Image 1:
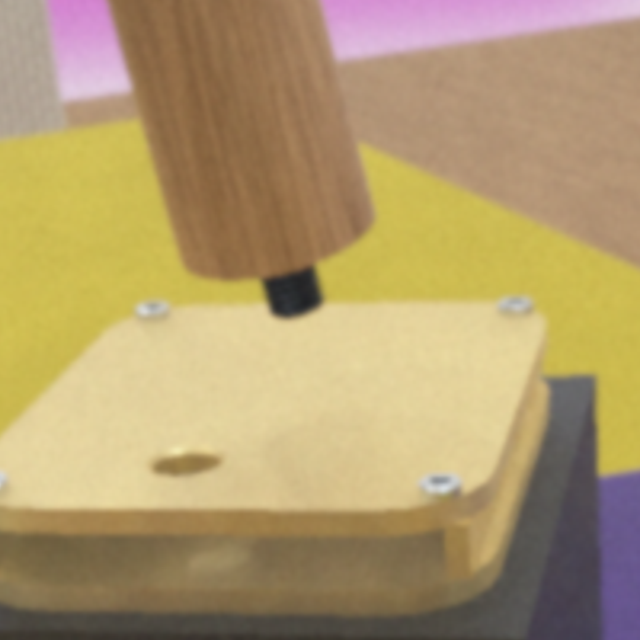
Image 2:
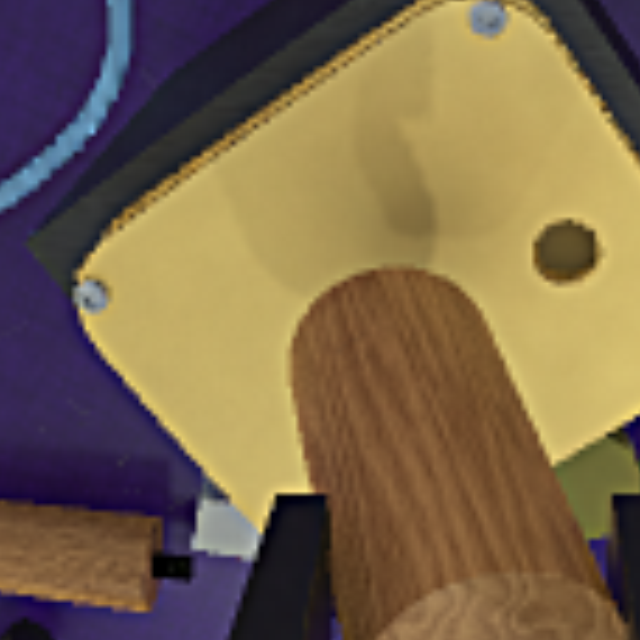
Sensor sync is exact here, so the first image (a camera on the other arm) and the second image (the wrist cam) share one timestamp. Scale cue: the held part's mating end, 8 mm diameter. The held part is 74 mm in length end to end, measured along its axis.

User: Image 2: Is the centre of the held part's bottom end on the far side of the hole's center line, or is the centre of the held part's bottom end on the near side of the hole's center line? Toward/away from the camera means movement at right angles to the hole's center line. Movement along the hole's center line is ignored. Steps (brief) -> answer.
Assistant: Image 2: tip at (379,327), hole at (567,253)
Image 1: tip at (297,307), hole at (186,461)
Let g be the gap along the axis, d the offset away from image 2's camera, and s the offset to the right in image 2
s ≈ -26.2 mm
In image 2 it looks 5.0 mm out along the axis: 0.38 g + 0.91 d + 0.17 s = 5.0
In image 1 it looks 18.8 mm out along the axis: 0.93 g + 0.28 d - 0.22 s = 18.8
Solving: g = 12.5 mm, d = 5.2 mm
Final answer: Far side

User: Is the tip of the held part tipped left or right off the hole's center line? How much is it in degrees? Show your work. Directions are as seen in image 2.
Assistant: Tip at (379,327)
50 mm back along its center line: (447,534)
If it were straight, that would be at (350,535)
The difference has a component of 95.5 px right
At about 9.8 px/mm, that's 95.5 / 9.8 = 9.7 mm
Its back end leans asin(9.7 / 50) = 11° that way, so its tip points left
Final answer: Left, 11°

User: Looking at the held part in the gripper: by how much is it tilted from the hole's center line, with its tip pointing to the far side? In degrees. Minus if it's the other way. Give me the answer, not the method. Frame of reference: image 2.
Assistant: -1
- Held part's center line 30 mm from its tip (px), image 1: (239,93)
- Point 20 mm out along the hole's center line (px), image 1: (166,309)
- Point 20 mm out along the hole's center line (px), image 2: (578,310)
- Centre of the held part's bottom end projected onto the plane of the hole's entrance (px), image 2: (385,291)
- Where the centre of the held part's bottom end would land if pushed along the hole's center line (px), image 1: (305,394)
